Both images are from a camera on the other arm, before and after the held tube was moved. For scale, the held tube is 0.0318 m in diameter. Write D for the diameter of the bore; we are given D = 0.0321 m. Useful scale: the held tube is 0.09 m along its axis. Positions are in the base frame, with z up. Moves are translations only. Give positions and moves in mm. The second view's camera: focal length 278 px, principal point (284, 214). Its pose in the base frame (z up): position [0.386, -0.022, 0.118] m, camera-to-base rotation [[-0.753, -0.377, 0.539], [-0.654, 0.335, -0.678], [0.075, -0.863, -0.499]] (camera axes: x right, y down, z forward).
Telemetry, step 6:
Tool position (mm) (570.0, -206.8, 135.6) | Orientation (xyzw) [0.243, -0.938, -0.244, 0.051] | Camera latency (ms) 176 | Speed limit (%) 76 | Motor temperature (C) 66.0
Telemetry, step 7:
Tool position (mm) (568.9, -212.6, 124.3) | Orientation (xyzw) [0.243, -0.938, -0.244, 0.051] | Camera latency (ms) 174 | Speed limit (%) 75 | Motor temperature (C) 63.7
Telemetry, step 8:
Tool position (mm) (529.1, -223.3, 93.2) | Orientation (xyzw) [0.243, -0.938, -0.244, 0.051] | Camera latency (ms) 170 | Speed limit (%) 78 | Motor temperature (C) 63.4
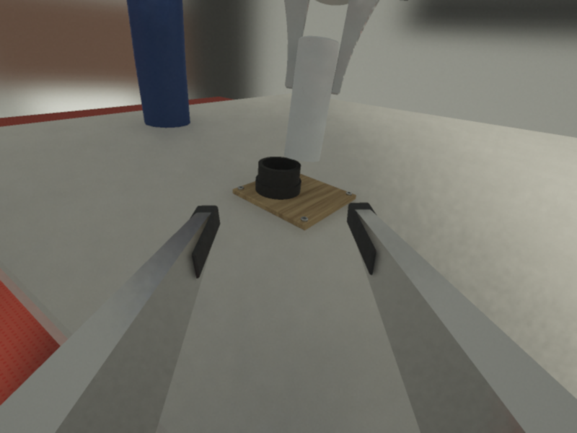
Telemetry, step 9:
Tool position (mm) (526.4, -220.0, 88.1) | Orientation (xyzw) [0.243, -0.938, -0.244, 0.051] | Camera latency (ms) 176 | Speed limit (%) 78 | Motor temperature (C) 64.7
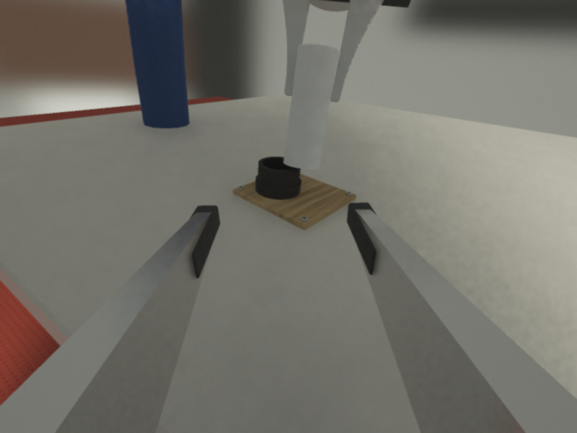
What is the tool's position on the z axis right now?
88.1
